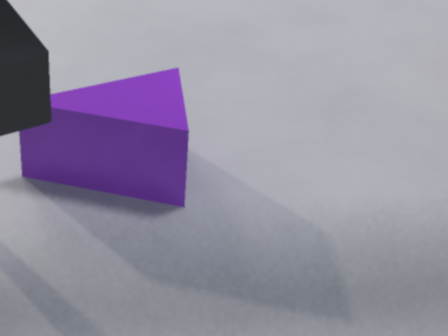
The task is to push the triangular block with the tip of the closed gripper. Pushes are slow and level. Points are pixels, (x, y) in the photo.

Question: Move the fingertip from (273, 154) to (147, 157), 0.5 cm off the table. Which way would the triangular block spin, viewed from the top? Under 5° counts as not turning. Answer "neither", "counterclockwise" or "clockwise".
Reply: counterclockwise
